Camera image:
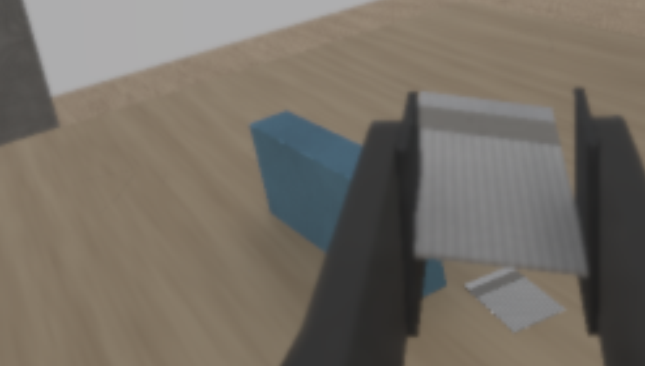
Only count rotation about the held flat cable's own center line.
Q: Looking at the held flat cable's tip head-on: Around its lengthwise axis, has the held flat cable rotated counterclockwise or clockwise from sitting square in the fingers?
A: Counterclockwise
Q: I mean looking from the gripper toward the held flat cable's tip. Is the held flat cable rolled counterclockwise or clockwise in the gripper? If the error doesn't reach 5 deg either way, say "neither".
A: Clockwise
